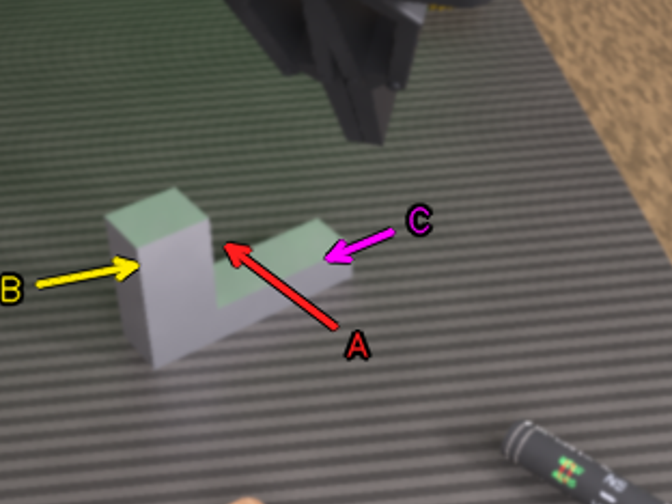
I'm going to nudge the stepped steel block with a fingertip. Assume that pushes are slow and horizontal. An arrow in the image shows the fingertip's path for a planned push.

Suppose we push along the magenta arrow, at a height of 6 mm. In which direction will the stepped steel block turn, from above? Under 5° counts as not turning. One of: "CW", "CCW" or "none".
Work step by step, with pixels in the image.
The push goes from (390, 232) to (329, 257).
In the image, it goes mostly left.
The center of mass is at (205, 278). Projected to the push's height, it's at (208, 308).
The push's line passes through the center of mass.
Pushing left, through the center of mass, slides it with almost no turn.
Answer: none
